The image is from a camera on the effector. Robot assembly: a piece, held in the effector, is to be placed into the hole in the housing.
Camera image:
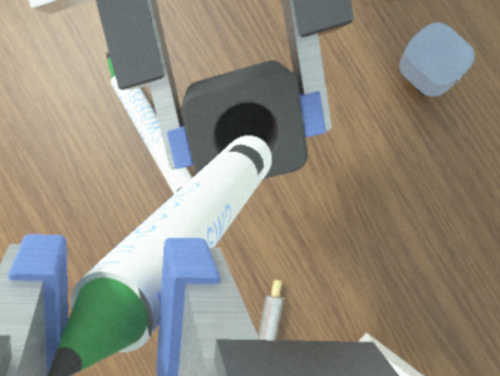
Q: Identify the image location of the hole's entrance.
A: (246, 135)
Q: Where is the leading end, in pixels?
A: (248, 158)
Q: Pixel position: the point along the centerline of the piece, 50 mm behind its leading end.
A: (209, 202)
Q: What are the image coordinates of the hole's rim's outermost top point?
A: (249, 102)
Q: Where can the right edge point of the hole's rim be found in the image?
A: (278, 136)
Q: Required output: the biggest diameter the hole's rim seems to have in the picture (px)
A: 66 px
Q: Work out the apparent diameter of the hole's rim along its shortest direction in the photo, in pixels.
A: 61 px
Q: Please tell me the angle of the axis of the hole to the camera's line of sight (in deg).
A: 12°
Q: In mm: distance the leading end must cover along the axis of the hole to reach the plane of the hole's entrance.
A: Hard to tell from nearly end-on: about 0 to 18 mm. A look from the side would settle it.
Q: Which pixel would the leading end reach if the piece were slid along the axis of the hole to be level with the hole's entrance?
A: (246, 150)
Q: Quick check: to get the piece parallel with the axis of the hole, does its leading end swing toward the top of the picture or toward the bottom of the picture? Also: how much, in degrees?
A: Down, 1°
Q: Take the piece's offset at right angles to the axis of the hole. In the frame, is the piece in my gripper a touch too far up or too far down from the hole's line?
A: down
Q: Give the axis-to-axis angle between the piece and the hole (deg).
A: 15°
